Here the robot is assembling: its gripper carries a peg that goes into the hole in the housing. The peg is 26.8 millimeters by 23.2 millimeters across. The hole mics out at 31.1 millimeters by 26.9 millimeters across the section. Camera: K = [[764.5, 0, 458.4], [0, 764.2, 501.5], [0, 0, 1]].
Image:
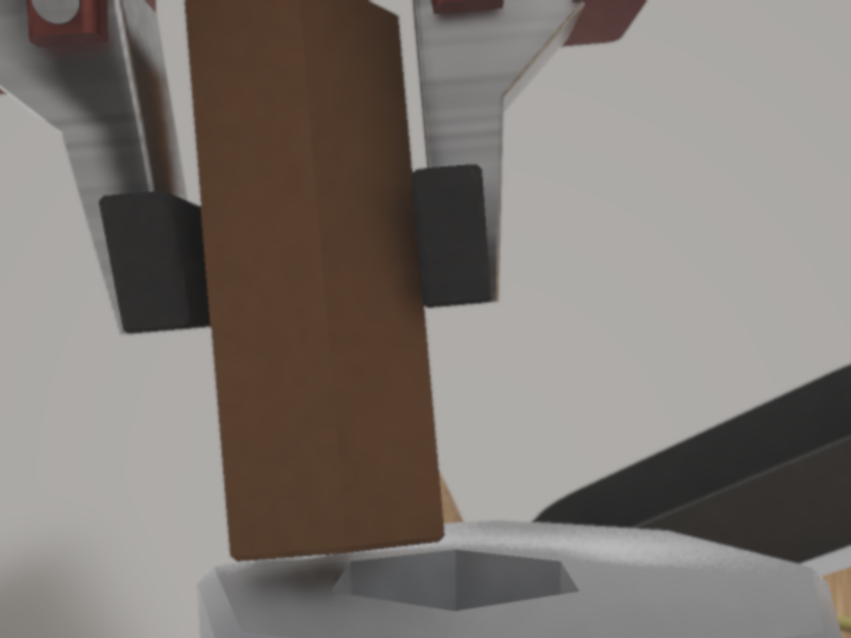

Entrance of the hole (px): [455, 575]
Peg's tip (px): [336, 550]
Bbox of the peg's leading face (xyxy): [237, 541, 436, 561]
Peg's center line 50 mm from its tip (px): [300, 128]
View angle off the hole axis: 77 degrees
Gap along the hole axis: 3 mm
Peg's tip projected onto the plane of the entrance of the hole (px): [337, 576]
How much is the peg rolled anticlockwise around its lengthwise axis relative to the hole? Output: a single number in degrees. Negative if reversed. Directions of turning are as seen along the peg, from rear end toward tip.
14
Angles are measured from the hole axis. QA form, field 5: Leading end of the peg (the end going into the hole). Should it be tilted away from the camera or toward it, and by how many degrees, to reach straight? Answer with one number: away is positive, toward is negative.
9°
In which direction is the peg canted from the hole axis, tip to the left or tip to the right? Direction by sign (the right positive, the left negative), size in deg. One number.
4
